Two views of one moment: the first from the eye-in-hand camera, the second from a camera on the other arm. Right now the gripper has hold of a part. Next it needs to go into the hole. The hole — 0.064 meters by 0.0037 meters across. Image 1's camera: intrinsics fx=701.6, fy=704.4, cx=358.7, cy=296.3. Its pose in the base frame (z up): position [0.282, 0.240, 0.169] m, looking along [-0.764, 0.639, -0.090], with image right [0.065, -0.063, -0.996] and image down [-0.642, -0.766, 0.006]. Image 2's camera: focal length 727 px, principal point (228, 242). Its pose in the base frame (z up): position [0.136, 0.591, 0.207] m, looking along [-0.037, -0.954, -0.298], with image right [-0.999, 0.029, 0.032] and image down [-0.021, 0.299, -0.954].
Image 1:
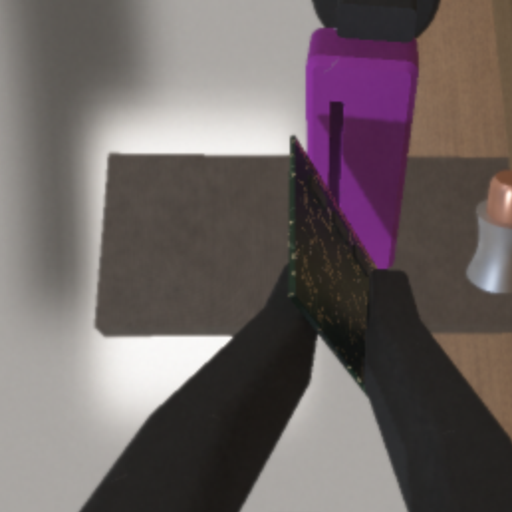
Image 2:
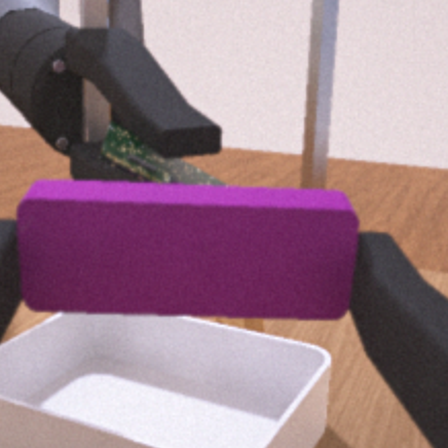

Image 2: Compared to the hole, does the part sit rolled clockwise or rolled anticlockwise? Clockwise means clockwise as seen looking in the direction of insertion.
Anticlockwise
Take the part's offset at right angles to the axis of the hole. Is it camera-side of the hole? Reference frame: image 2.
No.
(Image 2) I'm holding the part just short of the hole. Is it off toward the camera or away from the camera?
It's off away from the camera.
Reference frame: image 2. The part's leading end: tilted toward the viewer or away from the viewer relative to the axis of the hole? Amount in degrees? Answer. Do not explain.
6.1 degrees toward
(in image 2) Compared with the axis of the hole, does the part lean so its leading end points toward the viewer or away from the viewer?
Toward
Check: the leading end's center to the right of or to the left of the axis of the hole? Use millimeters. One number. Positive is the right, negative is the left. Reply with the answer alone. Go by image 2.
-1.2
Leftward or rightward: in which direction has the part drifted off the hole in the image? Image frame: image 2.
Leftward
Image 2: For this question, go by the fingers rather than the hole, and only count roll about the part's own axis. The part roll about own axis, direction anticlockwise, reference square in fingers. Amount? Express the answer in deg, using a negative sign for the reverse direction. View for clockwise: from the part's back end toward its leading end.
28.0
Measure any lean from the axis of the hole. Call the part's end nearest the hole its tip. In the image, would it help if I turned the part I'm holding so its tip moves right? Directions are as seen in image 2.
No
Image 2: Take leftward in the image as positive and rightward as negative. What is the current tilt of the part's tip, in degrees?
-4.8°
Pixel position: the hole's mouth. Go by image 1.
(334, 189)
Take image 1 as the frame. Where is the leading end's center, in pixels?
(341, 214)
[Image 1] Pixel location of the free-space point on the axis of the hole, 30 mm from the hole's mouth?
(327, 259)
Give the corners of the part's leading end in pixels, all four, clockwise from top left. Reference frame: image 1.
(291, 138), (296, 136), (383, 276), (378, 278)
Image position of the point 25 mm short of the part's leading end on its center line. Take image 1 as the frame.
(346, 271)
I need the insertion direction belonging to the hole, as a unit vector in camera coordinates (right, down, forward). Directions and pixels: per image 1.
[0.04, -0.76, 0.65]
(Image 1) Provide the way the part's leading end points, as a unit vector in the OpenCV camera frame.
[-0.07, -0.71, 0.70]
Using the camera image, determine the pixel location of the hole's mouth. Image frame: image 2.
(205, 215)
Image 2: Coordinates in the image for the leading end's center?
(200, 208)
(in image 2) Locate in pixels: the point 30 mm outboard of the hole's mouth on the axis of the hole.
(205, 178)
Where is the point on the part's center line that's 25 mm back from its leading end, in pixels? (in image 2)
(194, 188)
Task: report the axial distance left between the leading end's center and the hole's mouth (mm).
12.1
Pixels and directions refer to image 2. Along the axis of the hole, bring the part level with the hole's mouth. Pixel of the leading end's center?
(200, 225)
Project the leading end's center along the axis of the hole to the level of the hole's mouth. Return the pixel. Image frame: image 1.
(343, 187)
